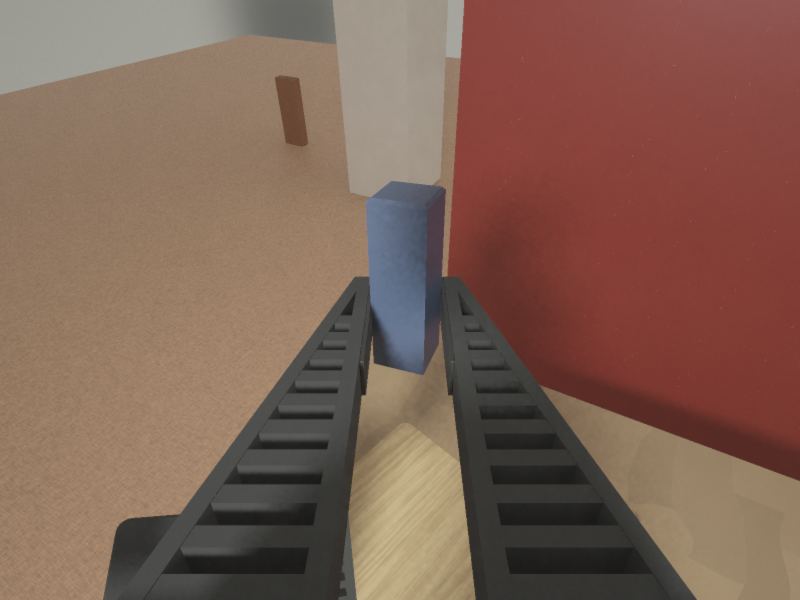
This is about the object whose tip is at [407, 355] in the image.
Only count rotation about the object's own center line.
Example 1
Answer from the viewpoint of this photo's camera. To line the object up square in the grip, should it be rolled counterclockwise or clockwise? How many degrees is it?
counterclockwise, 20°
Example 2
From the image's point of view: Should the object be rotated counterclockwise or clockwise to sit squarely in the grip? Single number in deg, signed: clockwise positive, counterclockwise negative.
-20
